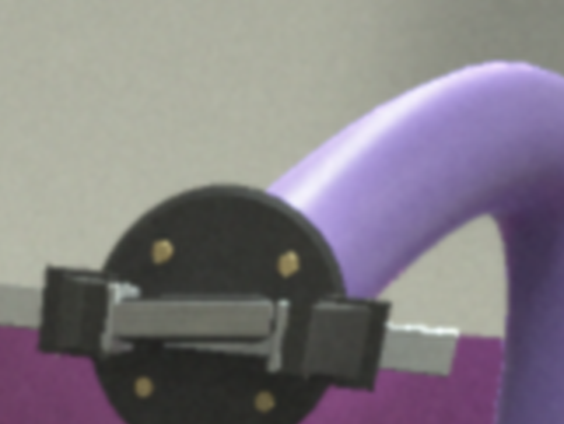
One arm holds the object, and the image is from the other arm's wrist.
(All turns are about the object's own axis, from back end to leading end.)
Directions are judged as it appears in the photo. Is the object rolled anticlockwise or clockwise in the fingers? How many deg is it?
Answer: 6 degrees anticlockwise
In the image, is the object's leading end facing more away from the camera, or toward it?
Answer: Toward
